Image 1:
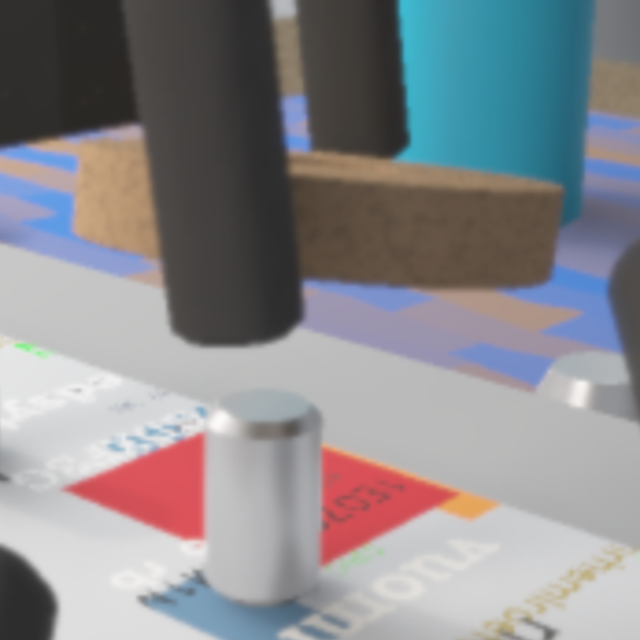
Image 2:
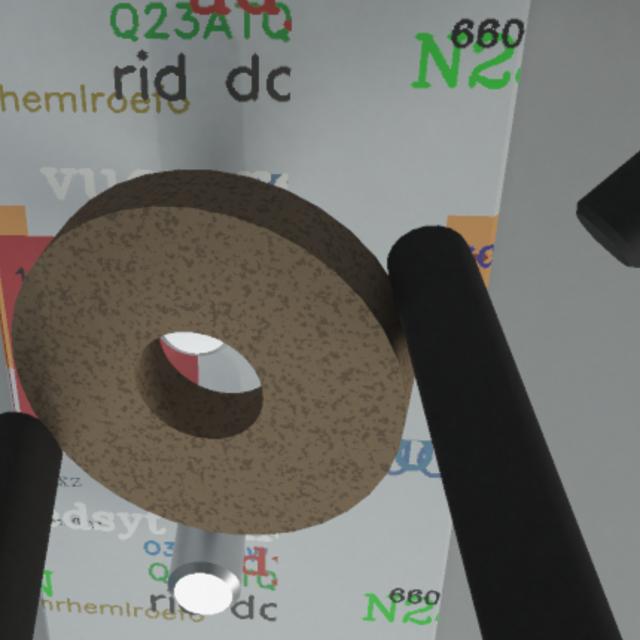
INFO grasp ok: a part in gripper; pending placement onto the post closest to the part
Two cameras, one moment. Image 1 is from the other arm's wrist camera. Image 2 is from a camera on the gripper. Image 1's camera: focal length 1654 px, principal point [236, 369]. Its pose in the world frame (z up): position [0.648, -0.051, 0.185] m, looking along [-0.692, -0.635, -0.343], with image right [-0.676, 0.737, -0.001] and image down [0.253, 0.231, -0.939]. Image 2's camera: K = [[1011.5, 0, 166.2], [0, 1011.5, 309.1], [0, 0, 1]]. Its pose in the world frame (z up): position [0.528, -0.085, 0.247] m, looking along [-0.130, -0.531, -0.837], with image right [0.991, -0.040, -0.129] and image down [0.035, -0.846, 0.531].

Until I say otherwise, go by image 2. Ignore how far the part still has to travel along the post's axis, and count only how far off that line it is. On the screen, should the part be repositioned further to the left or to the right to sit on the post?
It should be repositioned further to the left.
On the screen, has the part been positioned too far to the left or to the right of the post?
It has been positioned too far to the right.
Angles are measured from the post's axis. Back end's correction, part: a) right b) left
a
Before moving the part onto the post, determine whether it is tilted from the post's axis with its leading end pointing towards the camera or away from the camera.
Towards
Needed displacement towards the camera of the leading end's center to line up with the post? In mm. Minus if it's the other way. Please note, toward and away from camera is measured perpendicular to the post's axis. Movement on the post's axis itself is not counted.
-12.5
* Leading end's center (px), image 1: [310, 253]
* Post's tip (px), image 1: [263, 405]
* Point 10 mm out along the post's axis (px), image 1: [264, 324]
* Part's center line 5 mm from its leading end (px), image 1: [315, 206]
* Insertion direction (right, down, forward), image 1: [0.00, 0.94, 0.34]
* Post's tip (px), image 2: [195, 324]
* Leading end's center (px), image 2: [219, 342]
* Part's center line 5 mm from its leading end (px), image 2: [208, 365]
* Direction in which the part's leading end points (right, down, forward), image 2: [0.31, -0.55, 0.77]
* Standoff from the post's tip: 22.1 mm
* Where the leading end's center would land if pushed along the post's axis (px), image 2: [231, 260]
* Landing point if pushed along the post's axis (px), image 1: [308, 444]
